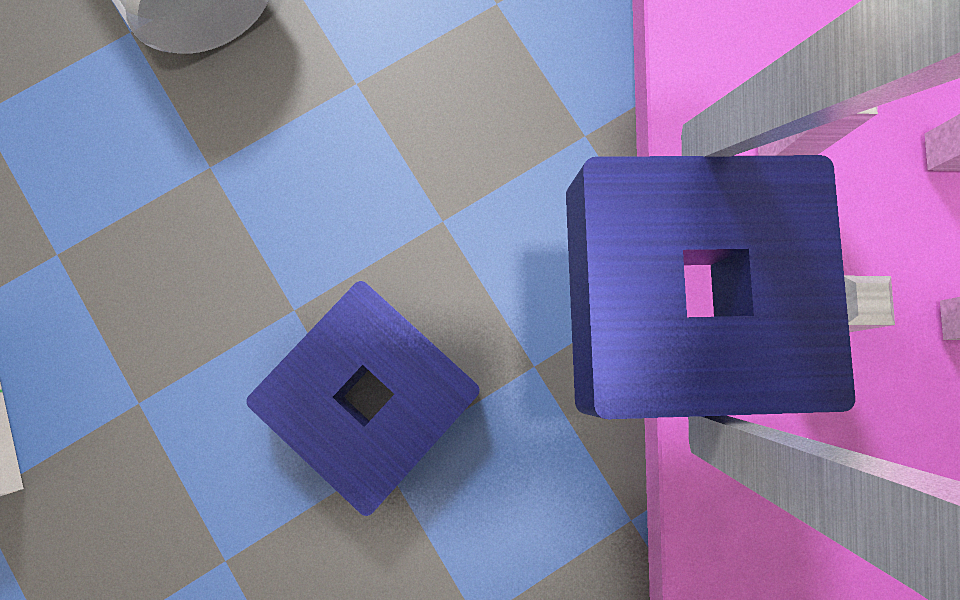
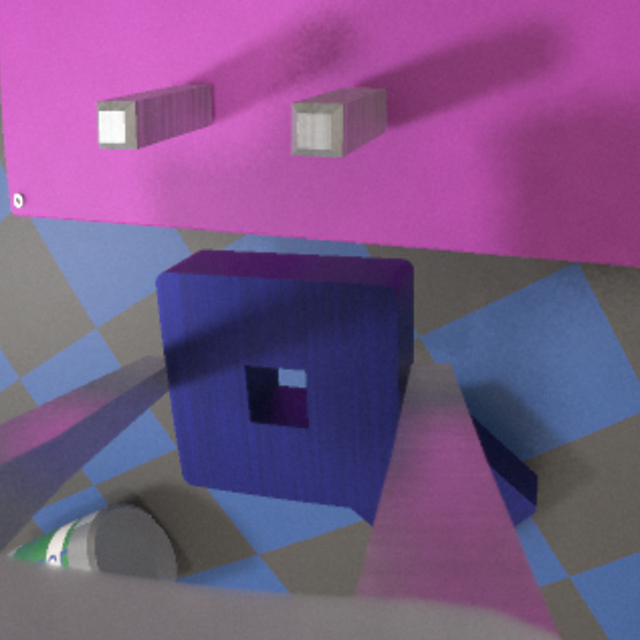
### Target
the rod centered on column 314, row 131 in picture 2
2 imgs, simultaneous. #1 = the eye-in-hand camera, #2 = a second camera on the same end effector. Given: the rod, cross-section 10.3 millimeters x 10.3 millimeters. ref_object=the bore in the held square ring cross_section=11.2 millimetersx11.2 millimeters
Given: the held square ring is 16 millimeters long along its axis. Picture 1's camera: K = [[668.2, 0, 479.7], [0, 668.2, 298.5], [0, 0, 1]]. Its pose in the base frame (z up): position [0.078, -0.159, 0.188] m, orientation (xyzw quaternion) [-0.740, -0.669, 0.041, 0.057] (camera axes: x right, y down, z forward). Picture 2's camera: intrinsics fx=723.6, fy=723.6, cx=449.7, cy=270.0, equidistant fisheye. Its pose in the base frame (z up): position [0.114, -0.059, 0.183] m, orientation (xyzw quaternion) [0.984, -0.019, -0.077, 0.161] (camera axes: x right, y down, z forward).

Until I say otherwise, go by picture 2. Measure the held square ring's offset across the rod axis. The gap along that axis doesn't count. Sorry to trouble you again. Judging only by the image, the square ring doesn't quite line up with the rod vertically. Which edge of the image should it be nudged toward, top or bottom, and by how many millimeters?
Top, 43 mm

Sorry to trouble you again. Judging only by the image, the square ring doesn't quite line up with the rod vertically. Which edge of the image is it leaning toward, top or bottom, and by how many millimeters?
Bottom, 43 mm

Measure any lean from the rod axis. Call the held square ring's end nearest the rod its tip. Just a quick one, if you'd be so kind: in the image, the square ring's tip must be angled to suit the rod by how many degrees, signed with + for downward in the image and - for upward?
-3°

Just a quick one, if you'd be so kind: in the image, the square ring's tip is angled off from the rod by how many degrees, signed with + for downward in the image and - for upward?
+3°

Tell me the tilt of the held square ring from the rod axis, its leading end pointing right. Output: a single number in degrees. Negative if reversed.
-1

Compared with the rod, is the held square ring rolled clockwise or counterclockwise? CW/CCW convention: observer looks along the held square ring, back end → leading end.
counterclockwise

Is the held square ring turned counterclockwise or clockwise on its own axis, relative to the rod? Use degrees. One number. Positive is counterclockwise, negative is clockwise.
2
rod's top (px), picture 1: [873, 299]
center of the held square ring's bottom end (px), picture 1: [683, 294]
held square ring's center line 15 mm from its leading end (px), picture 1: [716, 283]
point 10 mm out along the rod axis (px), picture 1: [905, 291]
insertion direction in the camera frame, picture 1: [-0.02, 0.14, 0.99]
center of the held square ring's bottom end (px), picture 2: [304, 361]
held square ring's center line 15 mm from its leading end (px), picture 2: [278, 395]
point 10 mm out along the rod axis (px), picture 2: [295, 139]
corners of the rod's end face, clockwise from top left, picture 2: [297, 113], [331, 114], [330, 149], [297, 148]
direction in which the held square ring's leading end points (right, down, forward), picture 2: [0.12, -0.28, 0.95]
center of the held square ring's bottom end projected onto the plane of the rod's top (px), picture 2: [321, 339]
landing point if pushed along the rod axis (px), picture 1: [666, 302]

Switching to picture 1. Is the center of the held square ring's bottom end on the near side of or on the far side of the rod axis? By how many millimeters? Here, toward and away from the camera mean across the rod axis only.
near side, 41 mm

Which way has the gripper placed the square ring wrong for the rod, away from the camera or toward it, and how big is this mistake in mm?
Toward the camera, 41 mm.

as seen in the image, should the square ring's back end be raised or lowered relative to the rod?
it should be raised.

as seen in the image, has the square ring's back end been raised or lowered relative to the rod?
it's been lowered.
